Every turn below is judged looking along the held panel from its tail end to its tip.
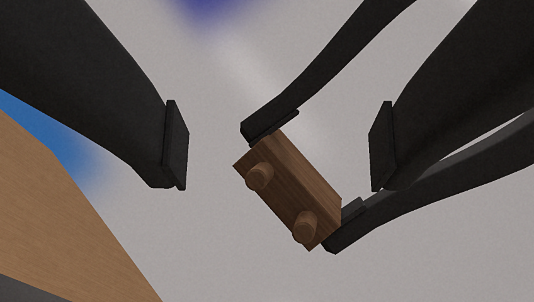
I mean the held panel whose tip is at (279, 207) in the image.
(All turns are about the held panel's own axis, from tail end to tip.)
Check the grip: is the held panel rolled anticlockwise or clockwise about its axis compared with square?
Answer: clockwise
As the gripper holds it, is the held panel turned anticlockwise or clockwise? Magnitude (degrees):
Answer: clockwise, 6°
